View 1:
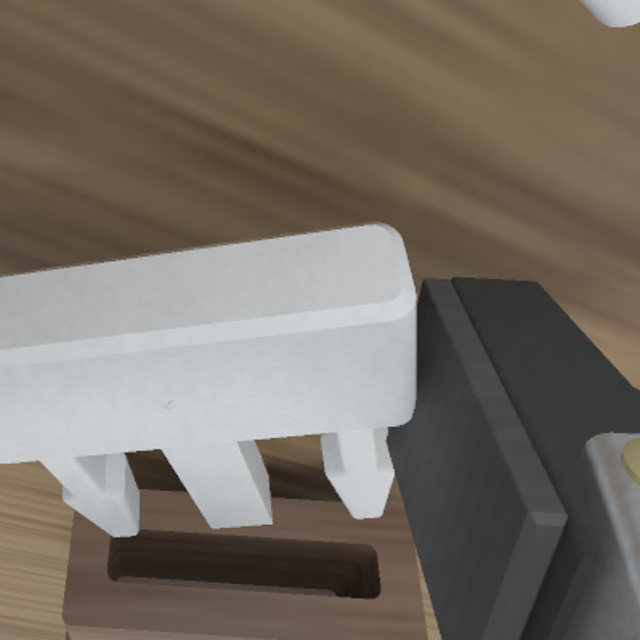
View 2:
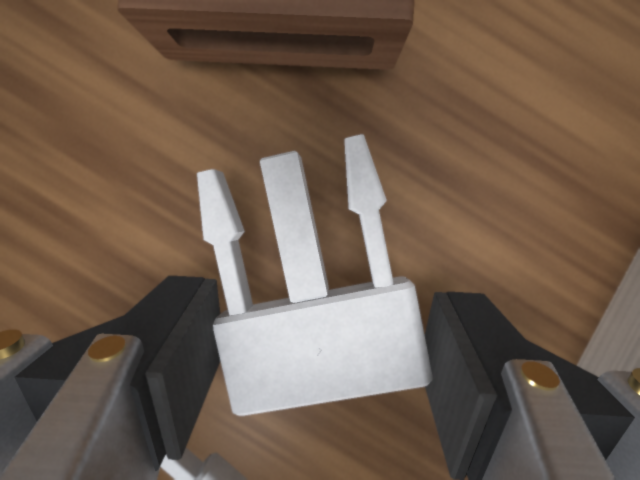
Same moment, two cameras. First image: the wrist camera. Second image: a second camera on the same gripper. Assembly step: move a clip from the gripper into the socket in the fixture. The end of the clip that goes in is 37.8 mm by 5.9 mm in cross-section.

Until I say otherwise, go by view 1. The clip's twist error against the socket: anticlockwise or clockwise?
The twist error is anticlockwise.

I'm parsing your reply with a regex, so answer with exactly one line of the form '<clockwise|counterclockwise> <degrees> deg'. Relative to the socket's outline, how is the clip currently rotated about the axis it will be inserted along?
counterclockwise 3 deg

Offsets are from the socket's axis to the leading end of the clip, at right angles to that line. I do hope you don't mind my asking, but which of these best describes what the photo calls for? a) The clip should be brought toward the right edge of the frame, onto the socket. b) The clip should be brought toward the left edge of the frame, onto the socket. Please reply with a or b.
a

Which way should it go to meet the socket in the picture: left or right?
Right

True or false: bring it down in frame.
True

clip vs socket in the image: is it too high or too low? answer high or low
high

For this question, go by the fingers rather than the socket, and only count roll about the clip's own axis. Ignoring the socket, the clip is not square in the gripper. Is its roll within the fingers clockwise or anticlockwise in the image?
Anticlockwise

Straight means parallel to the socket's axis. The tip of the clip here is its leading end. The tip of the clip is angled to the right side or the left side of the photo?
It is angled to the right side.

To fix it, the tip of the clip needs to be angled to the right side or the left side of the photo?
It needs to be angled to the left side.

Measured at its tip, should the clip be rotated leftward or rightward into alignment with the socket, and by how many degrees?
Leftward, 15°
